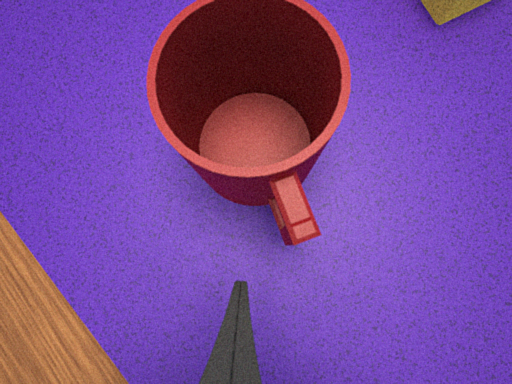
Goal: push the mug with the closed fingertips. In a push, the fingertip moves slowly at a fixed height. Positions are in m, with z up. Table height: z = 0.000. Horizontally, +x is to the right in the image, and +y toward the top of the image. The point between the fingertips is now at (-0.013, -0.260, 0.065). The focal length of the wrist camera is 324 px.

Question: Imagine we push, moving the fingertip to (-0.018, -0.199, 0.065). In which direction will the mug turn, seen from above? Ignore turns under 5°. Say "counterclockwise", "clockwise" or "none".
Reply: clockwise
